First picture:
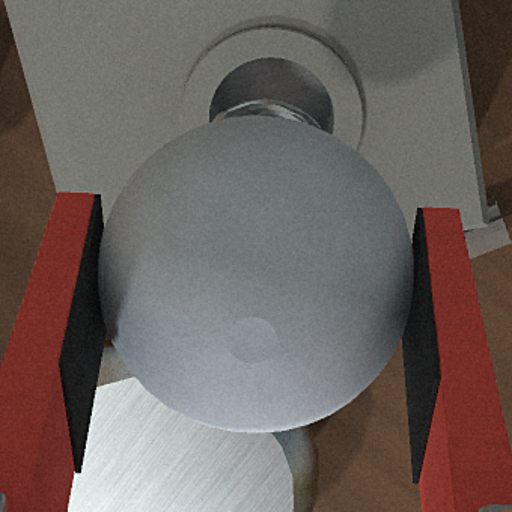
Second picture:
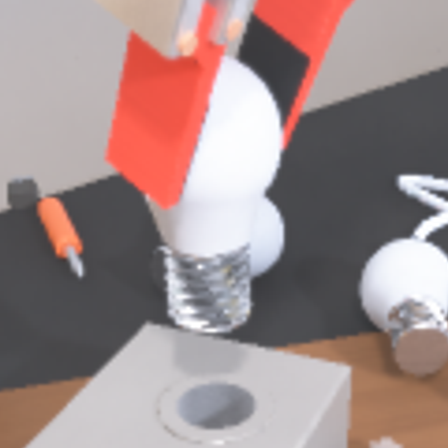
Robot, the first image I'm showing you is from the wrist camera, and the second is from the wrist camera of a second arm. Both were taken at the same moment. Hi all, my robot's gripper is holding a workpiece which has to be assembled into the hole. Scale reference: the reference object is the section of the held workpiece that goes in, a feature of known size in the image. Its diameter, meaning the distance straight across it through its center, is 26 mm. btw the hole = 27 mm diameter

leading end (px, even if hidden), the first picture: (265, 164)
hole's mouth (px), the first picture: (271, 119)
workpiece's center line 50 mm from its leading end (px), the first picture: (258, 262)
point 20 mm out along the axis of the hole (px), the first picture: (269, 143)
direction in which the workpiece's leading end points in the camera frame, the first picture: [-0.02, -0.33, 0.94]
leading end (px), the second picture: (210, 313)
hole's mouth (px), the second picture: (216, 405)
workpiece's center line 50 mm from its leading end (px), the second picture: (202, 154)
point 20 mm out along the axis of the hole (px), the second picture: (213, 354)
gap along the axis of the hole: 3.52 cm
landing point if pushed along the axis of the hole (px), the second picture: (215, 405)
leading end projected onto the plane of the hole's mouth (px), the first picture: (270, 119)
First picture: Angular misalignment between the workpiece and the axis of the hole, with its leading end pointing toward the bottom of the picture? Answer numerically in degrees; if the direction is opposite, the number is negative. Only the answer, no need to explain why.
-0.3
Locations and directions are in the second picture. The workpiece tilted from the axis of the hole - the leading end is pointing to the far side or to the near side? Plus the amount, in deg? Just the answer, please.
near side, 0.2 deg
